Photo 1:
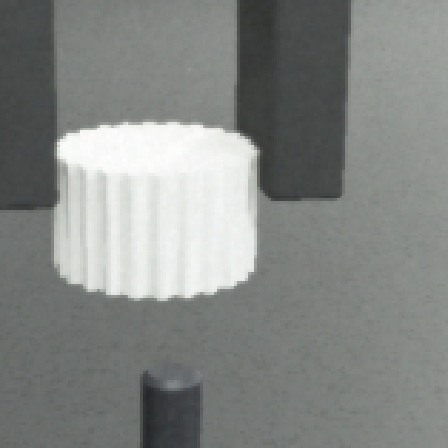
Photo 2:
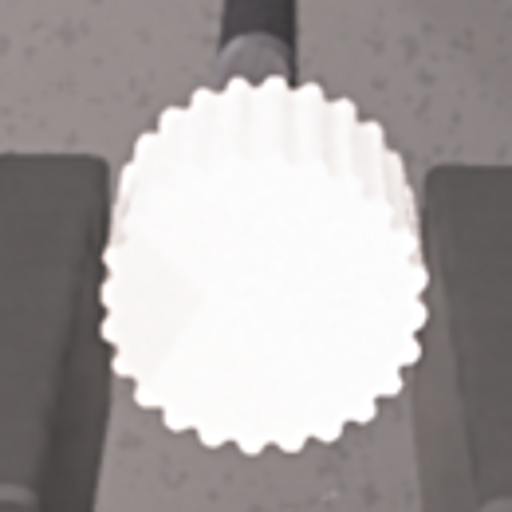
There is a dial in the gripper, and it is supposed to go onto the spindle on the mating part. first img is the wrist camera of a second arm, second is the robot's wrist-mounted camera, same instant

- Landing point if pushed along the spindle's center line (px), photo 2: [266, 162]
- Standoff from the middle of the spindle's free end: 10.1 mm
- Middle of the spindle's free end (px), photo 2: [256, 76]
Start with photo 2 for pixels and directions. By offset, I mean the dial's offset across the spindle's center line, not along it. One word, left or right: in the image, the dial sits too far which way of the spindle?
right
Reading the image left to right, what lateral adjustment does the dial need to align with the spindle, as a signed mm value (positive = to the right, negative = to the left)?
-1.1 mm
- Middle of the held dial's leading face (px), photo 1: [154, 264]
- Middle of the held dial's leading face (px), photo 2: [265, 216]
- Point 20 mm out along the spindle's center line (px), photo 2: [251, 181]
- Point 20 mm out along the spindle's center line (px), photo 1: [172, 197]
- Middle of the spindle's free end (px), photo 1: [171, 371]
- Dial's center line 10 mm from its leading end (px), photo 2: [263, 280]
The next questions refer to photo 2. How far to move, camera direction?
7.4 mm toward the camera.
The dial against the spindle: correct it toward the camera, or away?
toward the camera
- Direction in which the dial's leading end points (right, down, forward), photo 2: [0.01, -0.23, 0.97]
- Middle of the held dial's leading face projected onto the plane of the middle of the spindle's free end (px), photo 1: [154, 346]
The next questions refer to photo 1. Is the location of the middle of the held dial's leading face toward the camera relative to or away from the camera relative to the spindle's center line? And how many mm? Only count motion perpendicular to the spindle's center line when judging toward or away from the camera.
7.3 mm away
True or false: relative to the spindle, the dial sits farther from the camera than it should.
True
